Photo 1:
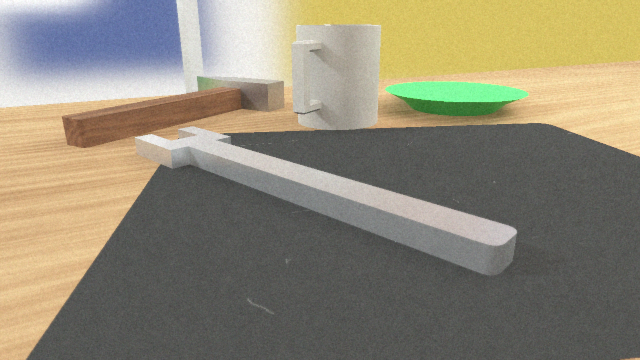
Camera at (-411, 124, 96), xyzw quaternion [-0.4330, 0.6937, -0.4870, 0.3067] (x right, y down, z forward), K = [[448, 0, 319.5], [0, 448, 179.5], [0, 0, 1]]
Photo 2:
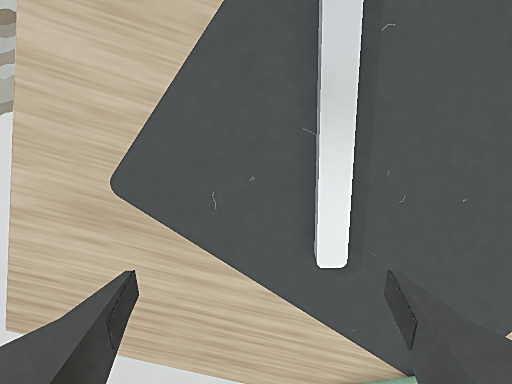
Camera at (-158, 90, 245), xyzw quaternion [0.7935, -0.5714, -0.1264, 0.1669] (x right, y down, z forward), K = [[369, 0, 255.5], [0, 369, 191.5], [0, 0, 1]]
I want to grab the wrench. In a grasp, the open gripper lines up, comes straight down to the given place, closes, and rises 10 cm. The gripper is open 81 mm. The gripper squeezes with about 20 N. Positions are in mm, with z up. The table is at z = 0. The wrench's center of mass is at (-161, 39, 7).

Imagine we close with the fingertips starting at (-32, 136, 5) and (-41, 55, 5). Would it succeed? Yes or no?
No
